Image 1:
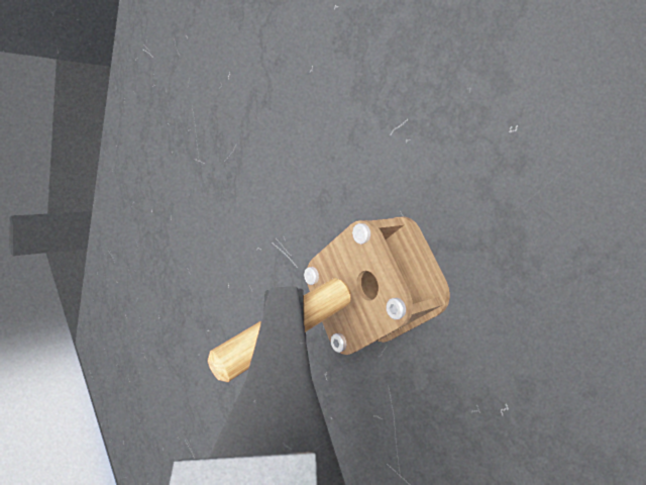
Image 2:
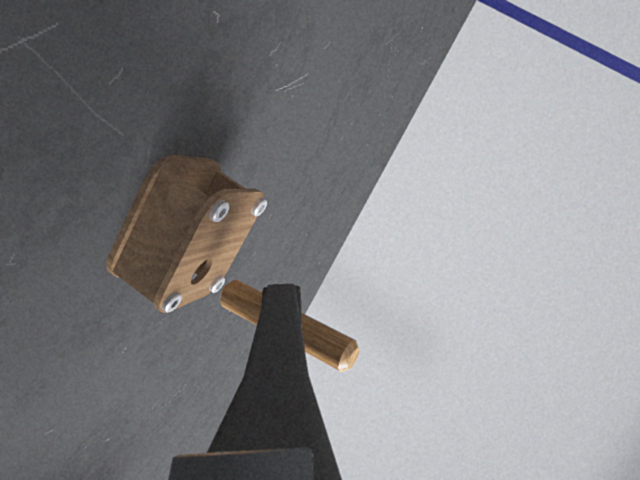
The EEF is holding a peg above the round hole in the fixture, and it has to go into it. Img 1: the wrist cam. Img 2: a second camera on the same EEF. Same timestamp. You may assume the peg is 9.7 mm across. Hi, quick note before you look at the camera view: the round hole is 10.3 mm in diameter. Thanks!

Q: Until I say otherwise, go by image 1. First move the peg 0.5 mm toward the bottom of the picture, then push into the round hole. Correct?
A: Not yet. Tilt the peg's rear end 17 degrees toward the top of the picture and 10 degrees nearer to the camera, pivoting on its tip. Then make that move, and guide it straight in.
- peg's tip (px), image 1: (344, 289)
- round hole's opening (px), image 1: (367, 285)
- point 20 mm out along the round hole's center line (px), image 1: (321, 295)
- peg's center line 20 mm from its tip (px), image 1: (294, 319)
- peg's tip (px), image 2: (227, 291)
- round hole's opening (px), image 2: (201, 271)
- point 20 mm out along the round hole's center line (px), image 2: (250, 306)
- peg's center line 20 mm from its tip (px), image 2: (275, 317)
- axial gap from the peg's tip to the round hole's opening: 10.8 mm
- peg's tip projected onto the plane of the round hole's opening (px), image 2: (201, 272)
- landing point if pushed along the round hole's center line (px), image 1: (367, 283)
